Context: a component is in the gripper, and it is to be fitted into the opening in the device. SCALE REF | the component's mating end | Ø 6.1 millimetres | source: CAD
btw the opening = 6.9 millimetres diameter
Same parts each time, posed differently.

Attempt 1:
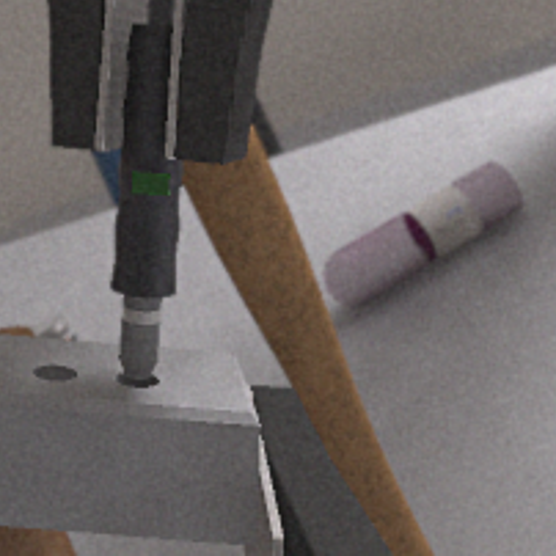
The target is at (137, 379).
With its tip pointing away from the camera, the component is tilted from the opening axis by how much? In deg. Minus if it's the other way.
0
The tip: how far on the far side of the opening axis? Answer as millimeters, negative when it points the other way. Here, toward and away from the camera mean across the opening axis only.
0
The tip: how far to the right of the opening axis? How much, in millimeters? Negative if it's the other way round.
0
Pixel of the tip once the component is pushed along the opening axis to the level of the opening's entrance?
(137, 379)
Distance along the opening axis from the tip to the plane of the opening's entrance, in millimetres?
1 mm

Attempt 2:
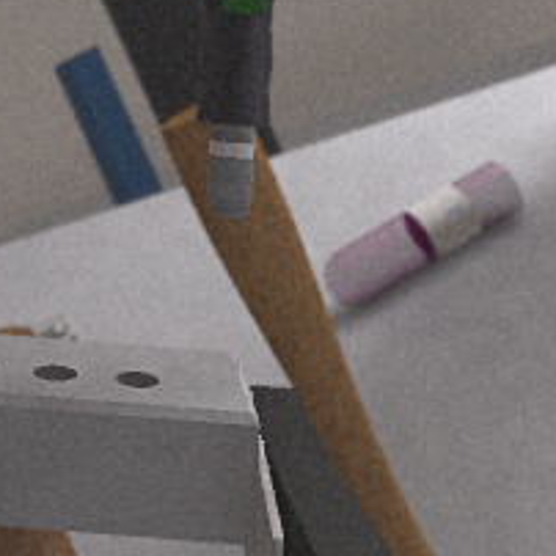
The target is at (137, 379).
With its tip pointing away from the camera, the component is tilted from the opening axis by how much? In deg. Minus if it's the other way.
0
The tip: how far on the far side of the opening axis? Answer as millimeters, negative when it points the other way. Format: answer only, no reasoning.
-21
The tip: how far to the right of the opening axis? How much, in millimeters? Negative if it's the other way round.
12
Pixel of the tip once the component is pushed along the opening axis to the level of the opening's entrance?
(218, 444)
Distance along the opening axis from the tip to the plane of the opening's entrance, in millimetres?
28 mm

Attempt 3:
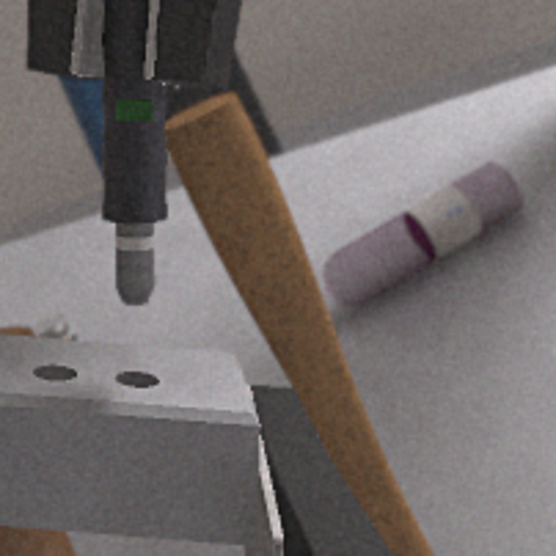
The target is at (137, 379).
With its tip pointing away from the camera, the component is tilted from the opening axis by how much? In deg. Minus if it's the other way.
1
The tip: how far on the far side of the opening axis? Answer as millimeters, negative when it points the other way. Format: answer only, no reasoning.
-4
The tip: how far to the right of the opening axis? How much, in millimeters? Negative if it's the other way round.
-1
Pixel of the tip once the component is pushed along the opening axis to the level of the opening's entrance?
(129, 387)
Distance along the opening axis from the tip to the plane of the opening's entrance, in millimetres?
12 mm

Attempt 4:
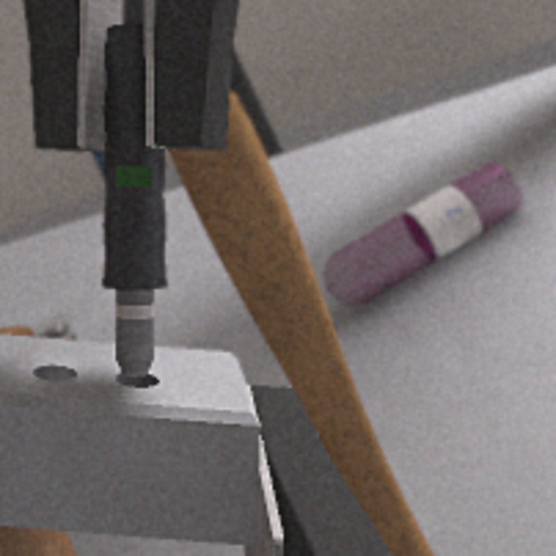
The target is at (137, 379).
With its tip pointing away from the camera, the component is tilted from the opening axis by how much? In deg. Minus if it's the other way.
-6
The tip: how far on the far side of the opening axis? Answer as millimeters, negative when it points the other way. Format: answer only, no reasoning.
0
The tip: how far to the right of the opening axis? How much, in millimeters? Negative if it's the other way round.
0
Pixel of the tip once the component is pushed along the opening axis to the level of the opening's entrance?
(134, 379)
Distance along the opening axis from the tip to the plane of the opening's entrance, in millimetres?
1 mm

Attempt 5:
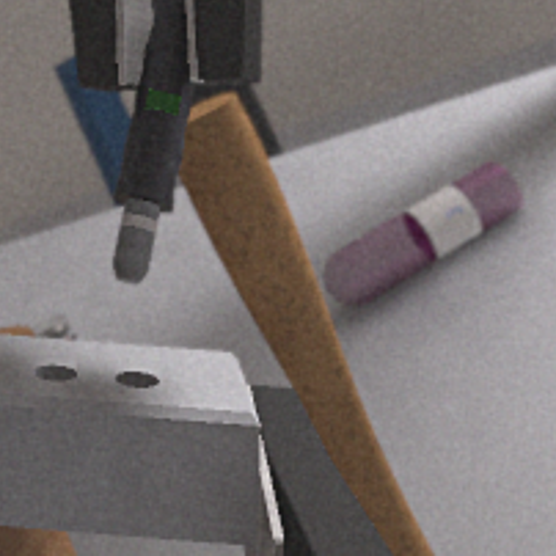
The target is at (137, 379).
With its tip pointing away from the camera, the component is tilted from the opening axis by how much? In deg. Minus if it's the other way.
-20
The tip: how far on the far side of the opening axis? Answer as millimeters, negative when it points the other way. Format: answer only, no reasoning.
3
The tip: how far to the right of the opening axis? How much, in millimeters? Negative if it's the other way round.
-3
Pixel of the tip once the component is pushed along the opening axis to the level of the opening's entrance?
(121, 371)
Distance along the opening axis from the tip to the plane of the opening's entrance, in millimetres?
13 mm

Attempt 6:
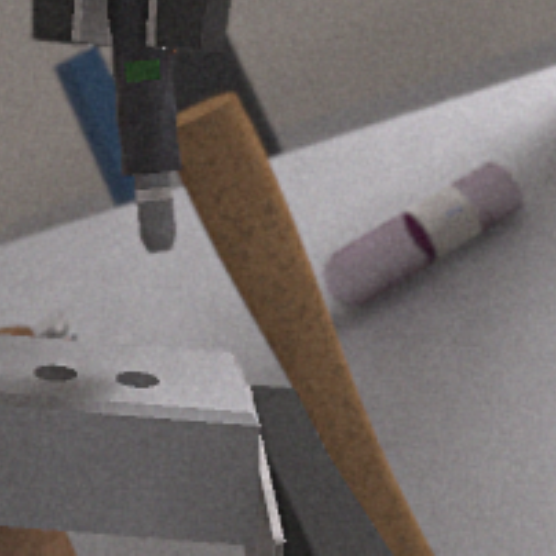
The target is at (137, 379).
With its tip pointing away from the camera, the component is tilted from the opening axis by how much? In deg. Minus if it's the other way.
-4
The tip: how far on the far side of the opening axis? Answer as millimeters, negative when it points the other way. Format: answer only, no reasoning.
4
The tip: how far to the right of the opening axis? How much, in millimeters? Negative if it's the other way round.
2
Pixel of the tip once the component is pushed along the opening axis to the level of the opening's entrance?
(152, 371)
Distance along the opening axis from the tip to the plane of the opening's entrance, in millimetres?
18 mm

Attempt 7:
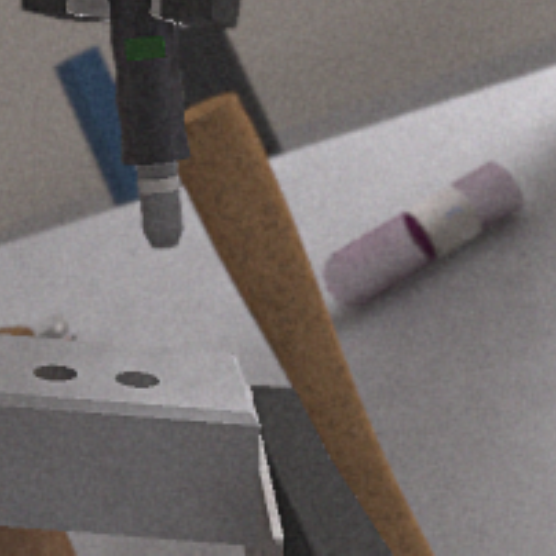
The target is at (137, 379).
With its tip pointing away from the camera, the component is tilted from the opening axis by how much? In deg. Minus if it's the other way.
1
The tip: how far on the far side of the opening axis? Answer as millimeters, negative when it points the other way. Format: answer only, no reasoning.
-10
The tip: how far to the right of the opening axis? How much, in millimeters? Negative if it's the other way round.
3
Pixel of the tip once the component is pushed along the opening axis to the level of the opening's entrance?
(155, 407)
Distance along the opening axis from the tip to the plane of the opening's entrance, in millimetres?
21 mm

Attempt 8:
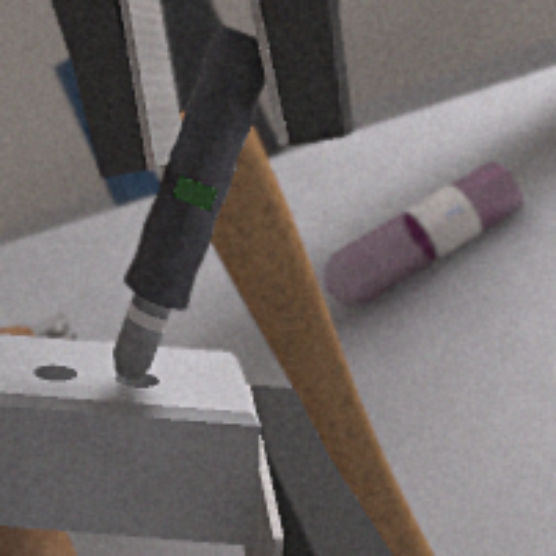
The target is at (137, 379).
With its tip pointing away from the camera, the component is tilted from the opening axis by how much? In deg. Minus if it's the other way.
4
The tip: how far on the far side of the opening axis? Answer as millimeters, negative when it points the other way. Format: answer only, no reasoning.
-5
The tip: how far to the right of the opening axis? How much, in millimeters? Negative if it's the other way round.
-2
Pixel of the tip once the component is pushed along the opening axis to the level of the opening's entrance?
(125, 389)
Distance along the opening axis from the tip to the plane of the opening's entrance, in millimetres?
2 mm
